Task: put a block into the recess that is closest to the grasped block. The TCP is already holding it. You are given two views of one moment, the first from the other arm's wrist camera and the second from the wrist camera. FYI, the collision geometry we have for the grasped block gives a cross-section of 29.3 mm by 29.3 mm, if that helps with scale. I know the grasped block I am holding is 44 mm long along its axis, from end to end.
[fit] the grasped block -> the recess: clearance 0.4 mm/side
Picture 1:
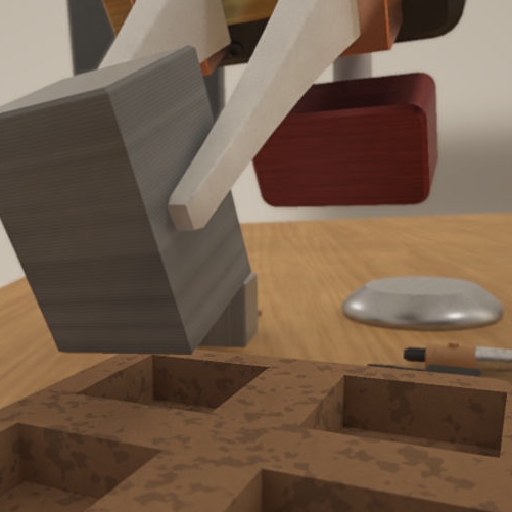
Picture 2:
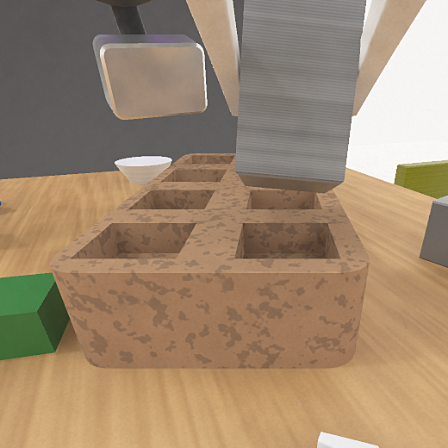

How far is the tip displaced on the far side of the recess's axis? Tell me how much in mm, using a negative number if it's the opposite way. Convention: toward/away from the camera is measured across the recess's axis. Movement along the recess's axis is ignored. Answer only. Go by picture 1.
-5
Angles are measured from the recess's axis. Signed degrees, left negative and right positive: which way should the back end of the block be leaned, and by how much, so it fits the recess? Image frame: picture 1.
+14°
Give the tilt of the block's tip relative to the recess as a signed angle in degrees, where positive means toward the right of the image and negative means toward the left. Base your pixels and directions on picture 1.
+14°
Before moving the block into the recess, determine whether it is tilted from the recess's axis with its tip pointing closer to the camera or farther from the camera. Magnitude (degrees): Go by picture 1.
14 deg farther
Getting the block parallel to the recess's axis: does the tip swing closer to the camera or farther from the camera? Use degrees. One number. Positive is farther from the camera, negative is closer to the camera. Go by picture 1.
-14
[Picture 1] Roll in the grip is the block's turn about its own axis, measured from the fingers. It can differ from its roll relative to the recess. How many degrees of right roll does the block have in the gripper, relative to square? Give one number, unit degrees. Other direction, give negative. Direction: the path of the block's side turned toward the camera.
1
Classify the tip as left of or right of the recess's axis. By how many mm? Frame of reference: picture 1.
3 mm left
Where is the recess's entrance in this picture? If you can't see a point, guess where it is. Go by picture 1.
[176, 379]
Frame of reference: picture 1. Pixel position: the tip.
[159, 313]
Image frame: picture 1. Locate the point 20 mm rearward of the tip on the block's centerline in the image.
[127, 220]
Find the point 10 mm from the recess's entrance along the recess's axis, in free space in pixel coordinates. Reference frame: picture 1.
[174, 333]
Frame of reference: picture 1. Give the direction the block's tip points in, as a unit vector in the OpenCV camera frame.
[0.27, 0.84, 0.47]
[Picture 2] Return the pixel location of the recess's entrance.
[286, 238]
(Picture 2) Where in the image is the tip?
[286, 185]
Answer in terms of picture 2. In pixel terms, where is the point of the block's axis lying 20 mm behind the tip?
[293, 113]
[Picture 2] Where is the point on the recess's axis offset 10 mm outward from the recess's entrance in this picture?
[286, 207]
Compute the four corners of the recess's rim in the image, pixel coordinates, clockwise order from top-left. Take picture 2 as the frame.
[242, 223], [327, 223], [340, 258], [234, 258]
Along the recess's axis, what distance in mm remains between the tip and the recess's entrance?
15 mm
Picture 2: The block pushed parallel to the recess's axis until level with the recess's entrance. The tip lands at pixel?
[286, 232]
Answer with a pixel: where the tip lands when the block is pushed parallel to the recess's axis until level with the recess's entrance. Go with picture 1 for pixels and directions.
[163, 387]
